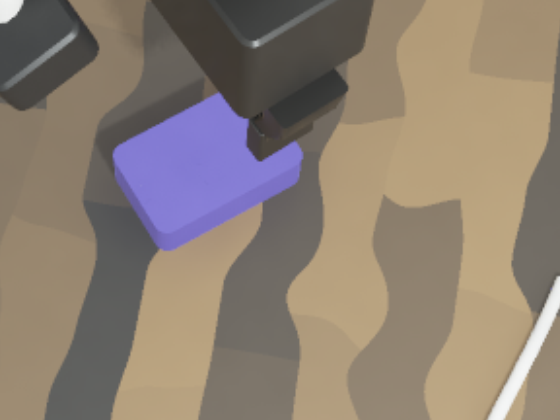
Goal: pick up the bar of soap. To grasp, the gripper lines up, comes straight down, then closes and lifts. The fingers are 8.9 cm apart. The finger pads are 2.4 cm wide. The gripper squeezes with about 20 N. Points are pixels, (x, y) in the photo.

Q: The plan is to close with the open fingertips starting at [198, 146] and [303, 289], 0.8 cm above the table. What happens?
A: A finger hits the bar of soap on the way in.
